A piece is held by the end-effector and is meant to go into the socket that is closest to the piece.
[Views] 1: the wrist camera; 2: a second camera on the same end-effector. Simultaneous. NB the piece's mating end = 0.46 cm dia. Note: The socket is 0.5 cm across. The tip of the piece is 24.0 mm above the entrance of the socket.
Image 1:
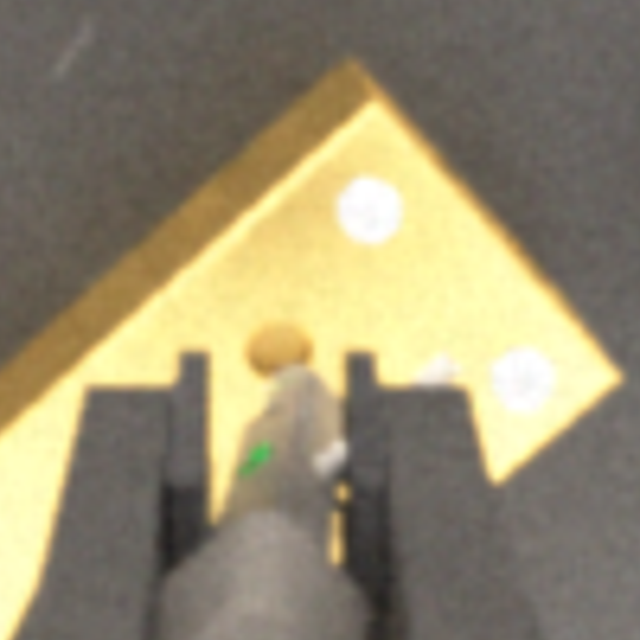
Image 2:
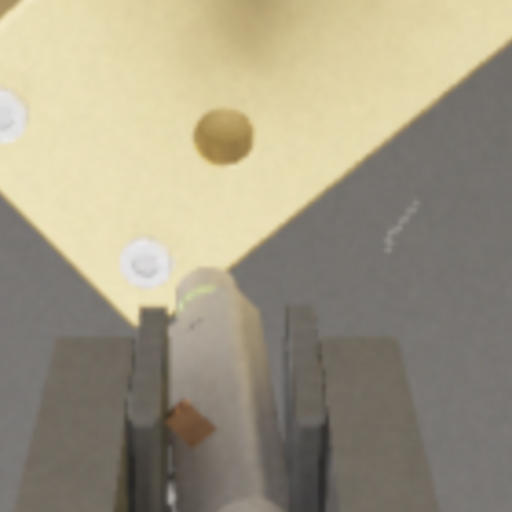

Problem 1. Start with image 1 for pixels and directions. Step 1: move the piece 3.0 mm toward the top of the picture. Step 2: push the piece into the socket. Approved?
No. That move goes the wrong way. Tilt the piece's back end 6° to the right, pivoting on its tip. Move the piece 3.0 mm toward the bottom of the picture. Then slide it straight in.
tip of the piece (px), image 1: [299, 399]
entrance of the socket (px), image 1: [279, 353]
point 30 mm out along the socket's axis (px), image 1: [297, 471]
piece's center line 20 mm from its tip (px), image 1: [280, 495]
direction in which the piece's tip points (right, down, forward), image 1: [0.06, -0.29, 0.95]
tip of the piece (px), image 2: [206, 294]
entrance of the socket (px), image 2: [224, 138]
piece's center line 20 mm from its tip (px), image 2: [223, 424]
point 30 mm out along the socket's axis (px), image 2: [208, 290]
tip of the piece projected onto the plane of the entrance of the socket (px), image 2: [219, 172]
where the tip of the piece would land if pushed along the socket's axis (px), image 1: [284, 314]
